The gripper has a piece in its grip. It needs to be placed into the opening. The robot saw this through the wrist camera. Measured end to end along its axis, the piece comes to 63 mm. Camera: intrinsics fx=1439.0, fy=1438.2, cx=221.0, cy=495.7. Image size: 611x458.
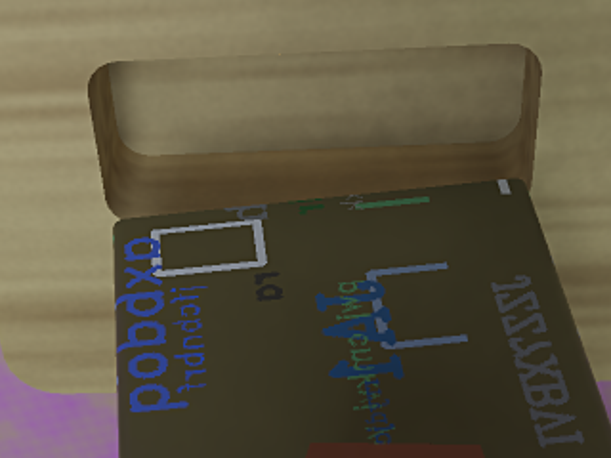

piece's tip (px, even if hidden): x=319, y=253
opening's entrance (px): x=313, y=139
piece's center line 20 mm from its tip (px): x=350, y=425
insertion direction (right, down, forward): [0.05, -0.73, 0.68]
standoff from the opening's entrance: 0.0079 m
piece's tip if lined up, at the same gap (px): x=312, y=196
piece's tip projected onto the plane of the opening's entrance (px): x=320, y=196
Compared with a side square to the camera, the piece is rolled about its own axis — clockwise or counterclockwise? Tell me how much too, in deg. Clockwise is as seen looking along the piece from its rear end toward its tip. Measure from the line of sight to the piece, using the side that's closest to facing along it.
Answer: clockwise, 7 degrees
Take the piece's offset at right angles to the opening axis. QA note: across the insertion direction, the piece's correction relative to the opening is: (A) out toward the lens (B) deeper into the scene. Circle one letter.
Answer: A
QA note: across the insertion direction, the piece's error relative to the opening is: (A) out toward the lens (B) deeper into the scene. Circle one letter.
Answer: B
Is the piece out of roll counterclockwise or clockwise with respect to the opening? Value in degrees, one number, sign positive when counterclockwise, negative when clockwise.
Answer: 0
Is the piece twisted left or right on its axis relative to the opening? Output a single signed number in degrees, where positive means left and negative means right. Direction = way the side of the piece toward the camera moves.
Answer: 0
